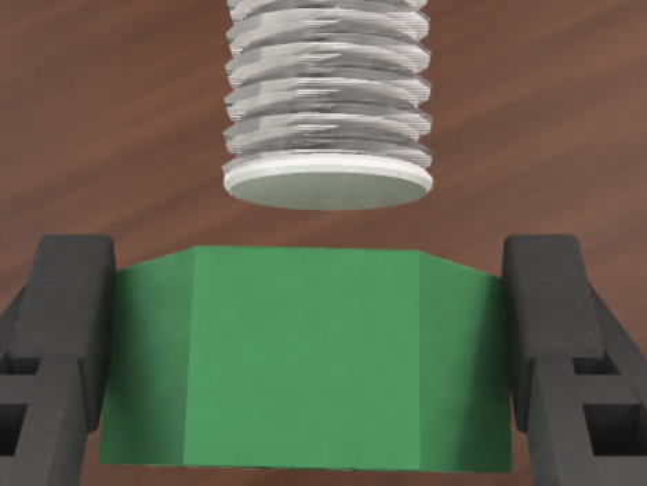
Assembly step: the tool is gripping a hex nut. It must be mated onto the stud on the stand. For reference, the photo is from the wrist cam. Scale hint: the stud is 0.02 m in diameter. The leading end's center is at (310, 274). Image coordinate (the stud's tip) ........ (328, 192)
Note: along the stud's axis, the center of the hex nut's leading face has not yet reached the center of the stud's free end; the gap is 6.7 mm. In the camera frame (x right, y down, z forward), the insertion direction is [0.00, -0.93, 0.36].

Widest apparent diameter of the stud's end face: 196 px
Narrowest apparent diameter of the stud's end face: 38 px
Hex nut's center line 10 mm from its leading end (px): (307, 386)
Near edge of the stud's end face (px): (329, 171)
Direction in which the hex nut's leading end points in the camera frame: [0.02, -0.93, 0.36]
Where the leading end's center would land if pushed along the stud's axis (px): (310, 203)
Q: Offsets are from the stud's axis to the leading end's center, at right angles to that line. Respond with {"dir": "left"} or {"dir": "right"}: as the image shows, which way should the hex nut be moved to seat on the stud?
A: {"dir": "right"}
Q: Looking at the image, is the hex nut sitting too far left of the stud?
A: Yes
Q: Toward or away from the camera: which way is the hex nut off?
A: Away from the camera
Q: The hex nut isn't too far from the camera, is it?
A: Yes, it is.
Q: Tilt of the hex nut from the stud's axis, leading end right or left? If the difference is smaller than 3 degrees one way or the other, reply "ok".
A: ok
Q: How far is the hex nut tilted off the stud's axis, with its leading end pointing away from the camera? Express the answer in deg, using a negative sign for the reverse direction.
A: 0.3
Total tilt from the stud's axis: 1.0 degrees
